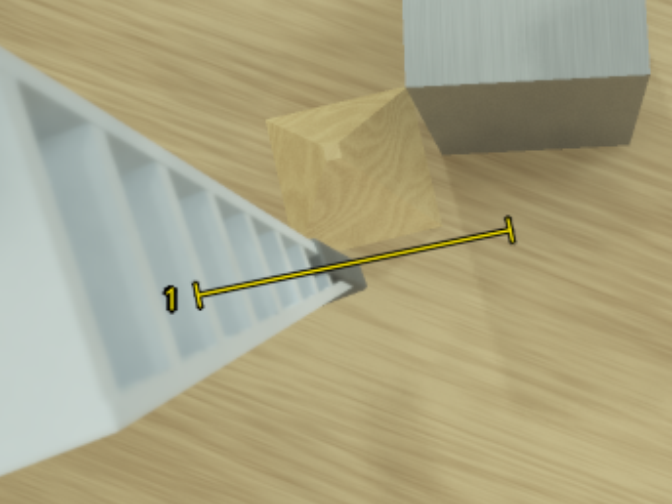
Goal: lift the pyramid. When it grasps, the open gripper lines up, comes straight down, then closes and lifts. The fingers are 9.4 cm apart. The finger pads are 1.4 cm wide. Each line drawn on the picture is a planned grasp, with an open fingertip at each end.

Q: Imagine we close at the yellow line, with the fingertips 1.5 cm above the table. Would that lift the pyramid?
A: No.
